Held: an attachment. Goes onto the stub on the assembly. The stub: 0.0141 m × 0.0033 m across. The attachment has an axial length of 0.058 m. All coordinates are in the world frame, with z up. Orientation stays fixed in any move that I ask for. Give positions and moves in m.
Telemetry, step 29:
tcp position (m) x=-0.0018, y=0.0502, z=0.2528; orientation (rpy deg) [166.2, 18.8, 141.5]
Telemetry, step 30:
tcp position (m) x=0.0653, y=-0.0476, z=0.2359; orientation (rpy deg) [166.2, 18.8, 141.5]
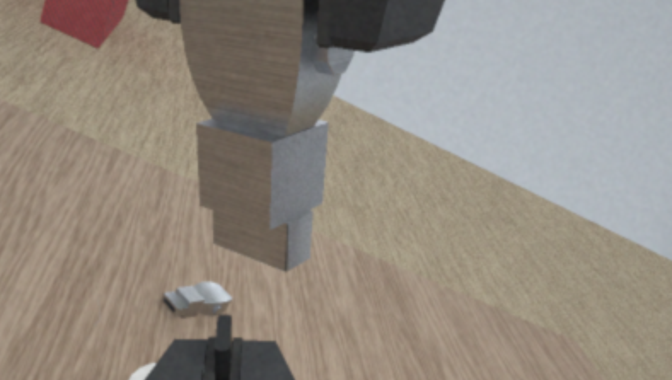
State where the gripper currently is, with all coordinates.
x=0.0653, y=-0.0476, z=0.2359
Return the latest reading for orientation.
[166.2, 18.8, 141.5]
